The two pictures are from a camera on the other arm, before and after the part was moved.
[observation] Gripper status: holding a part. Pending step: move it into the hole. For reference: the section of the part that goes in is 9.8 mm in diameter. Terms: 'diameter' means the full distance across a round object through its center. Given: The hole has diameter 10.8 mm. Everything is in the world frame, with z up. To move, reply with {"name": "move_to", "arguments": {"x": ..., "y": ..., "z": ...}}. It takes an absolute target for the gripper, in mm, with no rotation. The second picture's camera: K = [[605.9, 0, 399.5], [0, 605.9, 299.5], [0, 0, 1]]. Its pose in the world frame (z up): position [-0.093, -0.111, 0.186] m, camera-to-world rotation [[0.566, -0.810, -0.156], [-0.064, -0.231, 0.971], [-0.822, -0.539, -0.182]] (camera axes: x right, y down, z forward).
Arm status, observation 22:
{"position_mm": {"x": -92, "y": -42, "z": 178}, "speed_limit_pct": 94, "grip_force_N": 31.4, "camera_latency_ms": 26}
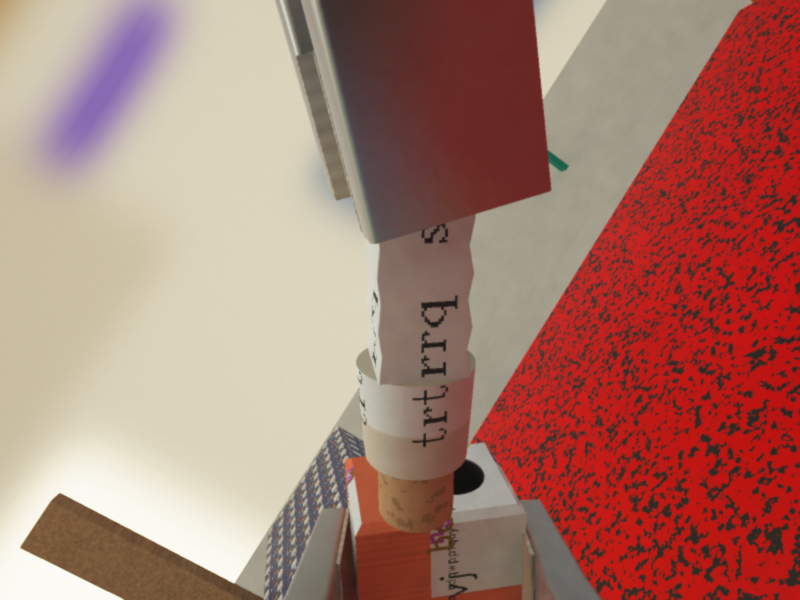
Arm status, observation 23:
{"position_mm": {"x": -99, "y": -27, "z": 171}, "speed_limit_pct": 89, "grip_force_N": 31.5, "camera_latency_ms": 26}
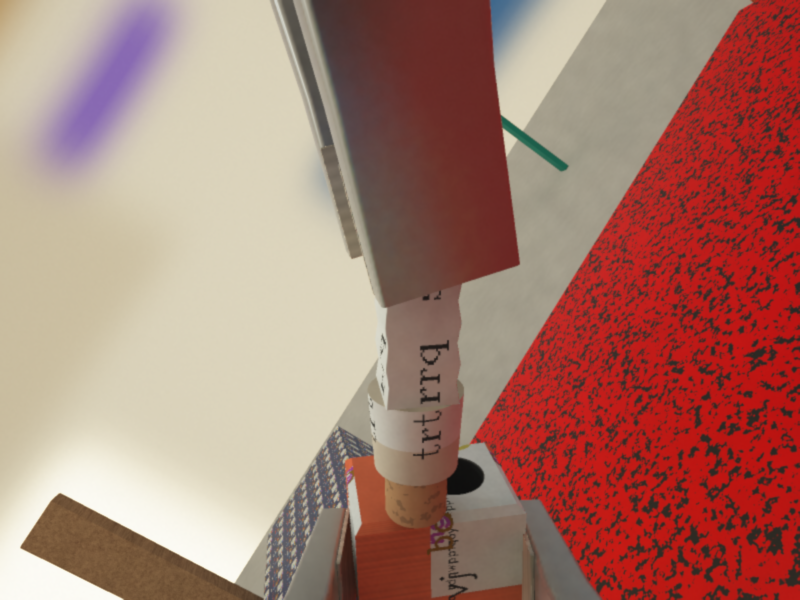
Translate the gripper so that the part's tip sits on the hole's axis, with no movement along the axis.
{"name": "move_to", "arguments": {"x": -94, "y": -18, "z": 166}}

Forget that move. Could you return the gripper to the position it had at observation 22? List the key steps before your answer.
Now at {"x": -99, "y": -27, "z": 171}
Move by {"x": 7, "y": -15, "z": 7}
x: -99 + 7 = -92
y: -27 - 15 = -42
z: 171 + 7 = 178
Final answer: {"name": "move_to", "arguments": {"x": -92, "y": -42, "z": 178}}
